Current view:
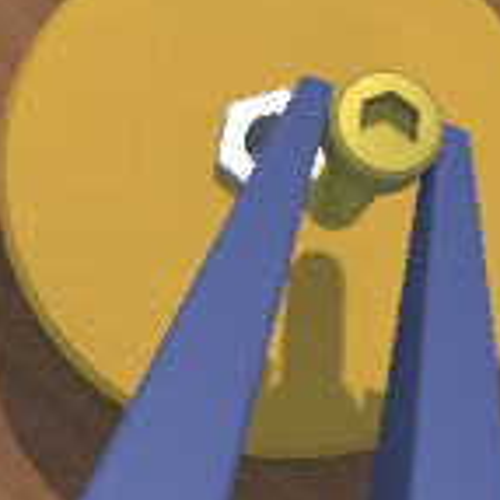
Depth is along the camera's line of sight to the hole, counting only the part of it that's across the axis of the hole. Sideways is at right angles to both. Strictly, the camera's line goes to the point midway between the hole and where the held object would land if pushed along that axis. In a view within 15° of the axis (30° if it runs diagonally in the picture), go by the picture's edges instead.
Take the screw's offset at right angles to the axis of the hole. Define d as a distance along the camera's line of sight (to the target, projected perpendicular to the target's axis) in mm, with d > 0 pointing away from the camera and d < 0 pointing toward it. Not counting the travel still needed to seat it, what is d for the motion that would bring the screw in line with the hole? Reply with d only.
7

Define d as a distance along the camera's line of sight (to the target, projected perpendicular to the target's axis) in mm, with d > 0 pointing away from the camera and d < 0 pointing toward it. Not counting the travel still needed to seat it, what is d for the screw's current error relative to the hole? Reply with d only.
-7

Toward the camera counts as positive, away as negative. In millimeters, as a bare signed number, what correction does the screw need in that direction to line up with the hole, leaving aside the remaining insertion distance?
-7

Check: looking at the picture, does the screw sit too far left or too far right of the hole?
Too far right

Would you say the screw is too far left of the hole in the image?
No

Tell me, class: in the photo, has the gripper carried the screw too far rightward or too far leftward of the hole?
It has carried it too far rightward.
